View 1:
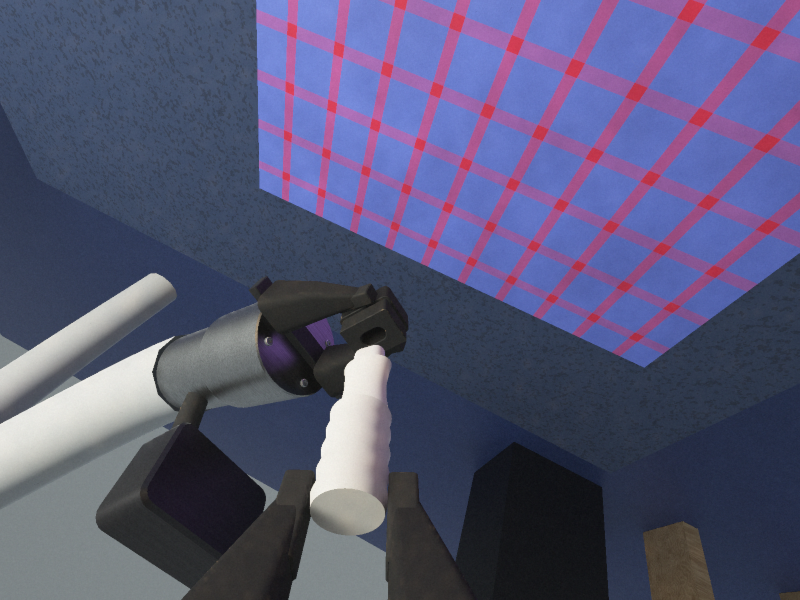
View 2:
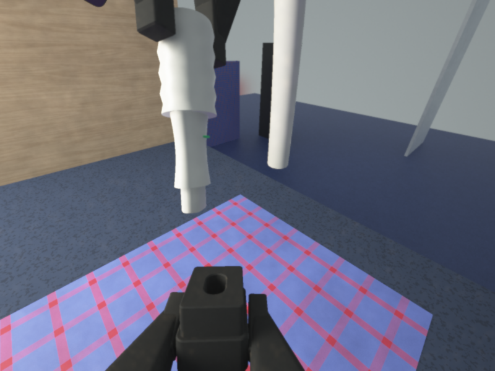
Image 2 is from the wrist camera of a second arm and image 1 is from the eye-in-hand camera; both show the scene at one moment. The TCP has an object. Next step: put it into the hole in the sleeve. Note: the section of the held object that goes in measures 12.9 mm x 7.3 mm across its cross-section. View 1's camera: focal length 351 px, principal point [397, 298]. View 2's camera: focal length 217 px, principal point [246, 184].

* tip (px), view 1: [370, 353]
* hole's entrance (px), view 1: [373, 336]
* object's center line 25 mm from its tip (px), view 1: [364, 394]
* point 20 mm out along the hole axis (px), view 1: [371, 360]
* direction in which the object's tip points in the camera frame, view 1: [0.01, -0.44, 0.90]
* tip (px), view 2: [194, 209]
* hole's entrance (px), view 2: [215, 283]
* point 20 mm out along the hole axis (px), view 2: [214, 234]
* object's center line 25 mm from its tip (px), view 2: [191, 145]
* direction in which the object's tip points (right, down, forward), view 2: [0.01, 0.99, 0.14]
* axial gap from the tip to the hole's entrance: 29 mm
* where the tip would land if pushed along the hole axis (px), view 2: [196, 276]
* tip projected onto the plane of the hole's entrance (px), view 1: [373, 319]

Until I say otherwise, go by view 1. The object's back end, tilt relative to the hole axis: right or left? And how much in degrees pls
1° left

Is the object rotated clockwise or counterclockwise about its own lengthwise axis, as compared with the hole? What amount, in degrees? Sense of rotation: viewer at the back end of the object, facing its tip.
11° clockwise

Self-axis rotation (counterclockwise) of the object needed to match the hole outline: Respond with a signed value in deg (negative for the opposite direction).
11

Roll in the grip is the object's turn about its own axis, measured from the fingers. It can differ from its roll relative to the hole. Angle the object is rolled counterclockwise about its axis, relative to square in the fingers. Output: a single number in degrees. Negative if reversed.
21

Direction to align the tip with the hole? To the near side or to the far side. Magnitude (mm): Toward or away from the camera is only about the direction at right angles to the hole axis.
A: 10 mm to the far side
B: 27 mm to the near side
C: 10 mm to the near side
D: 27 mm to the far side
A

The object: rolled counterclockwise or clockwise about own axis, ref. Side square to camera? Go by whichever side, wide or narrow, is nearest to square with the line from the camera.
counterclockwise

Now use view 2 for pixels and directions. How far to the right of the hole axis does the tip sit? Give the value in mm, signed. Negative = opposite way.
-8

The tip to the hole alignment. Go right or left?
right
